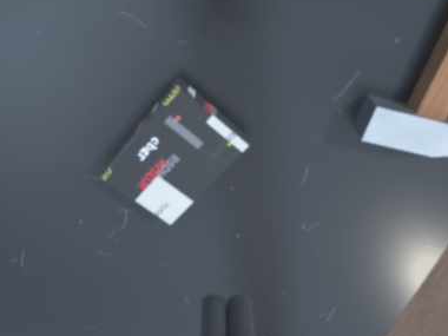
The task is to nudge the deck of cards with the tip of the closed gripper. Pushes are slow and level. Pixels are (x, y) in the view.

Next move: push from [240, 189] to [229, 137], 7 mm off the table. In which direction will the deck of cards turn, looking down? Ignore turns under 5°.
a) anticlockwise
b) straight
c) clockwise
a
